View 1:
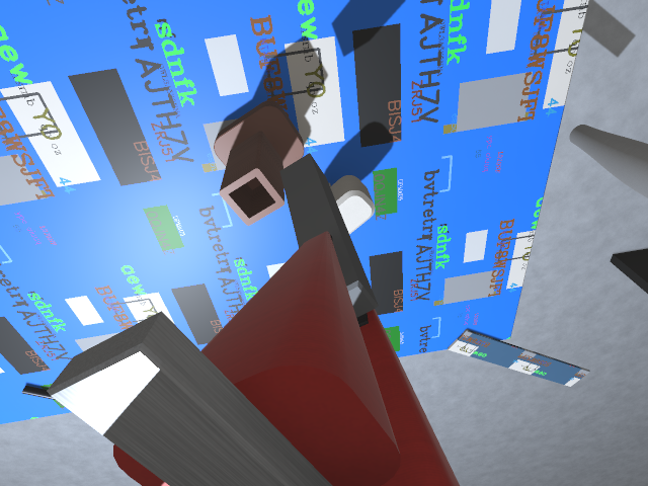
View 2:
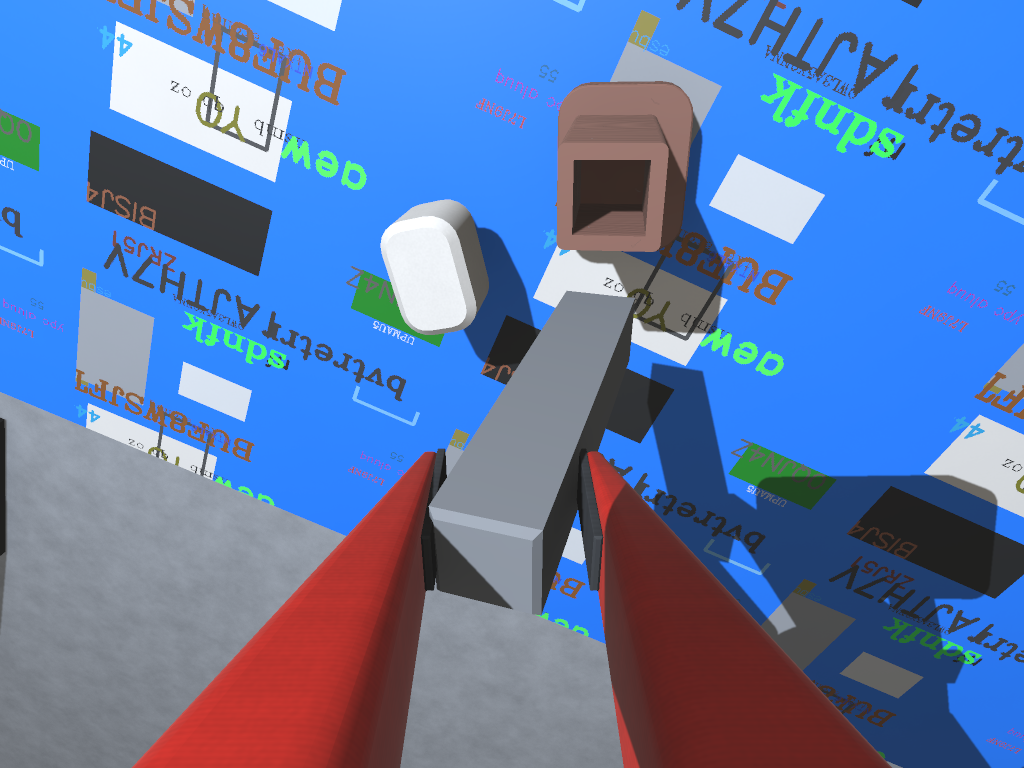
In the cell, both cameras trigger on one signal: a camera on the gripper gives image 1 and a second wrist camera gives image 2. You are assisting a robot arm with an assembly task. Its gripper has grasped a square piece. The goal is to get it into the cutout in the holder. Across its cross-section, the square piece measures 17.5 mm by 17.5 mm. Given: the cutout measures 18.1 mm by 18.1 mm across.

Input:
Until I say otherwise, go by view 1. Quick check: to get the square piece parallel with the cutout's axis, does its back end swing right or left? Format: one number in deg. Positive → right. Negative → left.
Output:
-7

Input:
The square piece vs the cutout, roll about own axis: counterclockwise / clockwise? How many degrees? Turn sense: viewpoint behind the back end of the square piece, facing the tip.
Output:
1 degree clockwise

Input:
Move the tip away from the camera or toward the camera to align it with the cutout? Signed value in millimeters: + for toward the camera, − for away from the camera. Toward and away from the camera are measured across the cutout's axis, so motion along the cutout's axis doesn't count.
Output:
-16.8

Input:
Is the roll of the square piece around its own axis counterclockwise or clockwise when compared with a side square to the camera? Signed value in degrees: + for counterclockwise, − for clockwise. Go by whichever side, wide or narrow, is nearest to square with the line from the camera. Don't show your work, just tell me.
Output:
15

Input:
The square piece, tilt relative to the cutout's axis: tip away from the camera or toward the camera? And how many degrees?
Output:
6 degrees toward

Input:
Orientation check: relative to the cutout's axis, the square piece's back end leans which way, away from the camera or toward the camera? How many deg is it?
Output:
6 degrees away
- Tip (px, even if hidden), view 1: [303, 173]
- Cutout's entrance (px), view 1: [252, 198]
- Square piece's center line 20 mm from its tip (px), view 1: [310, 195]
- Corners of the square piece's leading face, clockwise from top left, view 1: [282, 170], [308, 154], [322, 176], [298, 190]
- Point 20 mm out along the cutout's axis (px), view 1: [250, 217]
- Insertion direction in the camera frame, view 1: [-0.10, -0.57, 0.82]
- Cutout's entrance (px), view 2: [610, 198]
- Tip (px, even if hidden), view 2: [599, 323]
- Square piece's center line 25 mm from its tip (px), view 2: [578, 368]
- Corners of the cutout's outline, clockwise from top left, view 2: [573, 159], [651, 160], [645, 236], [572, 235]
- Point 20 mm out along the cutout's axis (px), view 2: [608, 219]
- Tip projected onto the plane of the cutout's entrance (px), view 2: [599, 318]
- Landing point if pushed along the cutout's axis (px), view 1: [302, 170]
